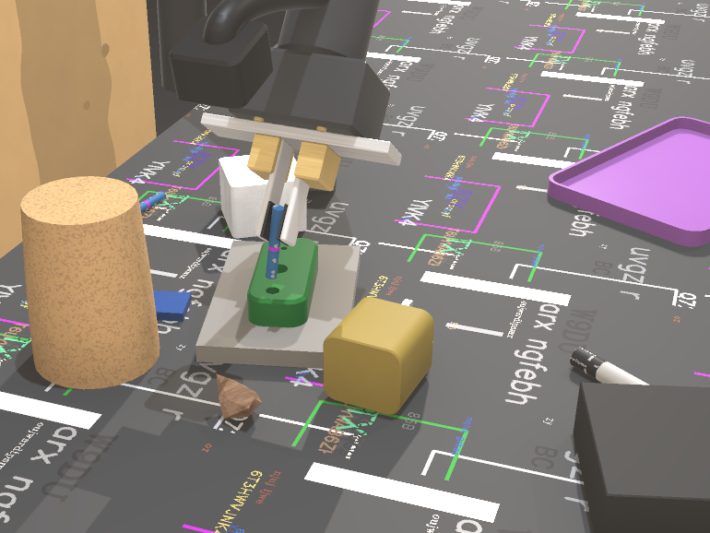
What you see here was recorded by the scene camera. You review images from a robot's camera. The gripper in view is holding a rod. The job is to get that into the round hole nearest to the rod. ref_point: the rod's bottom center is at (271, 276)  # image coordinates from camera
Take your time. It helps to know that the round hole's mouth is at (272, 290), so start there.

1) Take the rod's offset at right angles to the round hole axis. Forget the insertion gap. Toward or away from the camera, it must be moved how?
Away from the camera
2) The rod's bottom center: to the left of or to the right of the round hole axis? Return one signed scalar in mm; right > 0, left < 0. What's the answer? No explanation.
-0.6
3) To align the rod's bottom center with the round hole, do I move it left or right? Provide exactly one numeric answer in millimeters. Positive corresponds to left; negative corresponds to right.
-0.6
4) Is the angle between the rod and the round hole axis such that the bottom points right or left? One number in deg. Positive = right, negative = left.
-6
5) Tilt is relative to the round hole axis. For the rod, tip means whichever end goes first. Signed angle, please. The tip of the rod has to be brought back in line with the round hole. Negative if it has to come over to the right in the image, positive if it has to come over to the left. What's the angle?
-6°
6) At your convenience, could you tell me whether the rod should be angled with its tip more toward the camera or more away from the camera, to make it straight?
Toward
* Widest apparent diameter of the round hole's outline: 14 px
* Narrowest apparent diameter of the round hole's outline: 7 px
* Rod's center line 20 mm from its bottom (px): (274, 243)
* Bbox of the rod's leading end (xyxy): [265, 273, 276, 279]
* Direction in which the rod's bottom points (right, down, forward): [-0.11, 0.83, 0.55]
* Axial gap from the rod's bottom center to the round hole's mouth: 10.2 mm
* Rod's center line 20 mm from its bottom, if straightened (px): (270, 241)
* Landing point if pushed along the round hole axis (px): (271, 293)
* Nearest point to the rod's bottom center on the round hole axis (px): (272, 273)
